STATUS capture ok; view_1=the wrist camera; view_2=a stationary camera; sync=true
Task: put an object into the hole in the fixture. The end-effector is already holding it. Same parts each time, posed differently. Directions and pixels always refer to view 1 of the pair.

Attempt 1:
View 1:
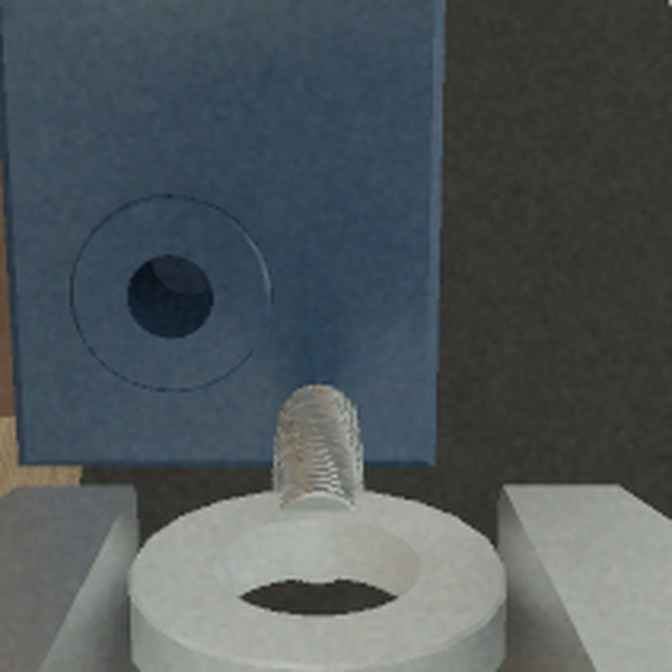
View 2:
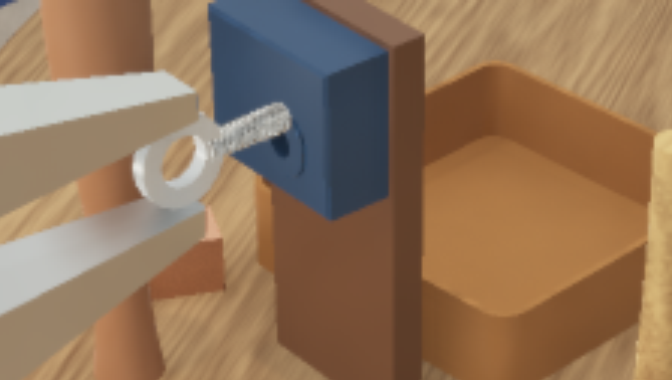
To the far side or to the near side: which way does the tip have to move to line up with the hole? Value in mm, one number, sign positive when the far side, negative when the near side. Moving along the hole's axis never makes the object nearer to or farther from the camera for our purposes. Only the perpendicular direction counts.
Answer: -8

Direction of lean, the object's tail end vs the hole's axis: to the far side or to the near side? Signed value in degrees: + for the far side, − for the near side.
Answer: 0

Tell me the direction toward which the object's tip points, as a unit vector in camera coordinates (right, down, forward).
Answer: [0.00, -0.22, 0.98]

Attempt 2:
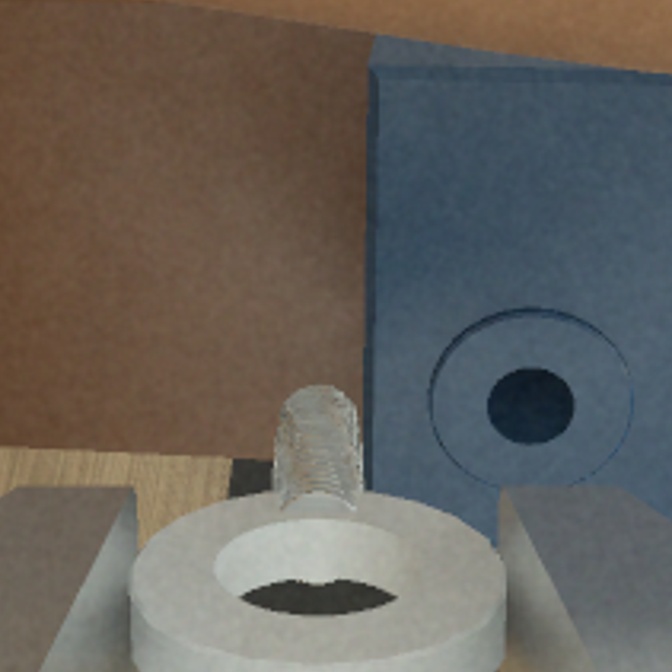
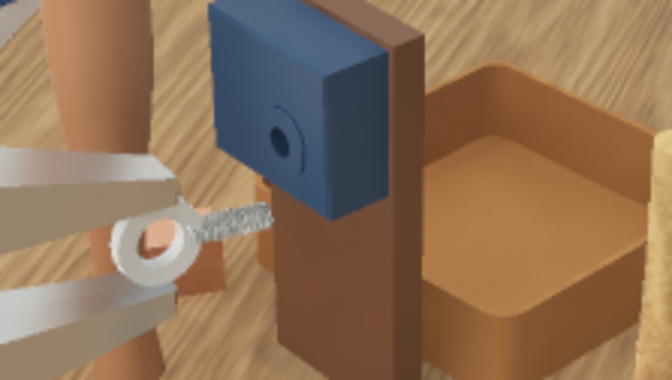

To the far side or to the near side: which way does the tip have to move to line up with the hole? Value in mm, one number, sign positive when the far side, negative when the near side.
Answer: 0

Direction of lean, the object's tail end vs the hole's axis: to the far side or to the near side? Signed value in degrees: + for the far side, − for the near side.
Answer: -8

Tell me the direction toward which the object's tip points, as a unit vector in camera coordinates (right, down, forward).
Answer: [0.00, -0.22, 0.98]

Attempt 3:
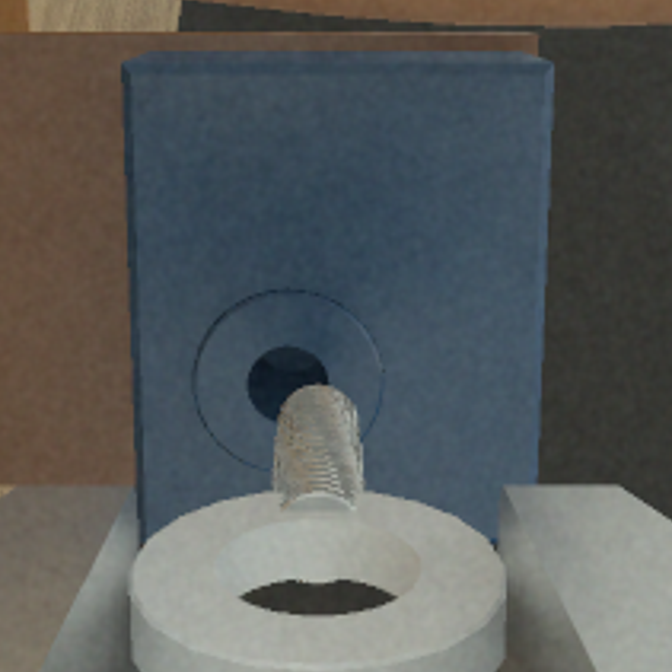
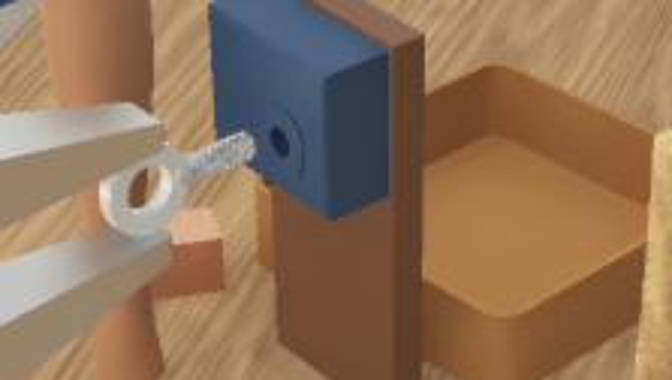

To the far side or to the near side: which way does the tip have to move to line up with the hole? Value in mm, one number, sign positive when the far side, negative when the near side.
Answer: 0

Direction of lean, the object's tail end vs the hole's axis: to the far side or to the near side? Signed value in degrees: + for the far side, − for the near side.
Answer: 0

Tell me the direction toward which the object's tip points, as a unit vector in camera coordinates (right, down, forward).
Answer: [0.00, -0.22, 0.98]

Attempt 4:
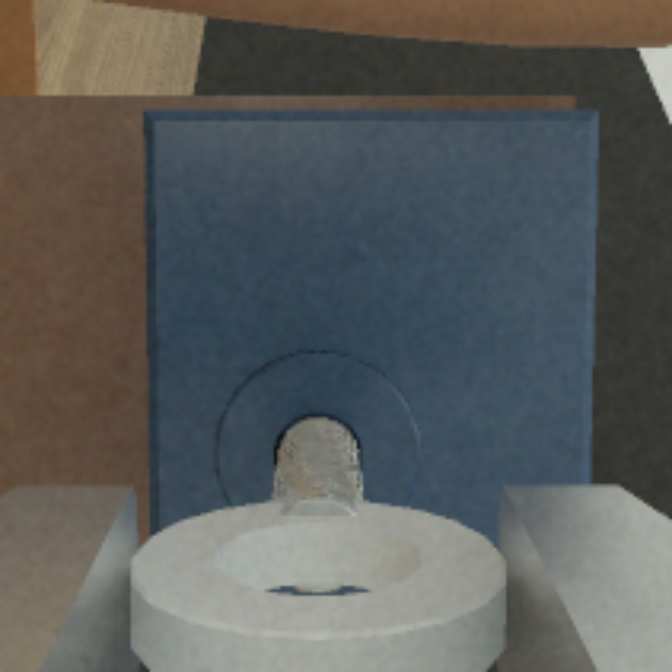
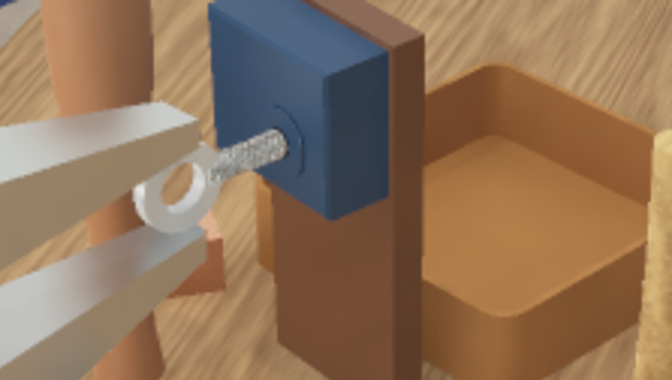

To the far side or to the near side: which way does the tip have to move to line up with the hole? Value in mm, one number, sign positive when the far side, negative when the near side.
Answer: 0

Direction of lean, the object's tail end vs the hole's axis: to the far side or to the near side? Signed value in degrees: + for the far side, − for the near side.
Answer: 0

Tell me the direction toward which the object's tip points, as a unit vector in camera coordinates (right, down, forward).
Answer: [0.00, -0.10, 0.99]
